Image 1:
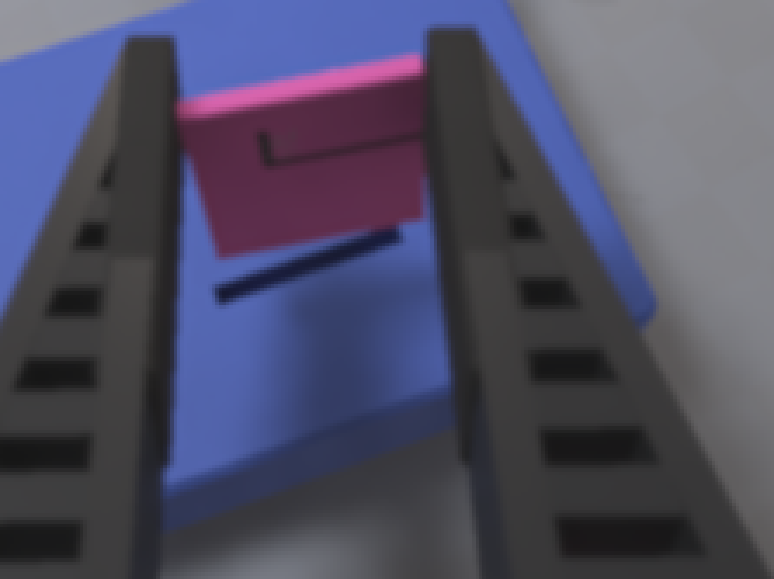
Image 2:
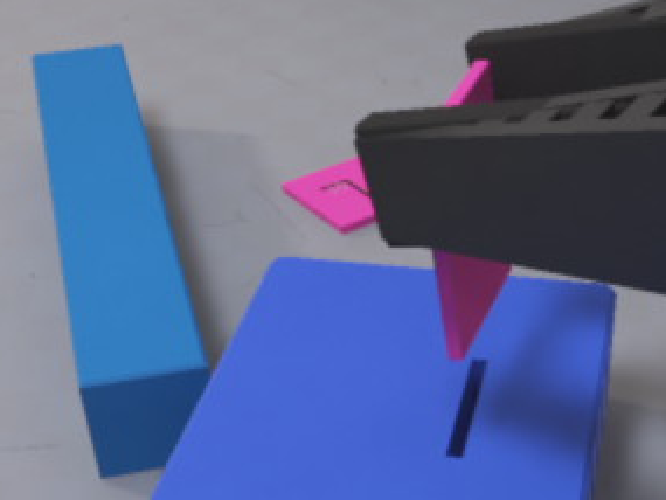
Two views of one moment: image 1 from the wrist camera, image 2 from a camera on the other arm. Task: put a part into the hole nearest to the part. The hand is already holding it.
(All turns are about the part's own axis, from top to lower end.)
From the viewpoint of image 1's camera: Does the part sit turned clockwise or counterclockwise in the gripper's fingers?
counterclockwise
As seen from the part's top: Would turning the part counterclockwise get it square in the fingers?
no
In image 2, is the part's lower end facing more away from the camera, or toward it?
away
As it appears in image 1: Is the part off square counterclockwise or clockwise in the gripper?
counterclockwise
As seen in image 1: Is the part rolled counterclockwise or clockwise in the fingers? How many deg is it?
counterclockwise, 9.0°
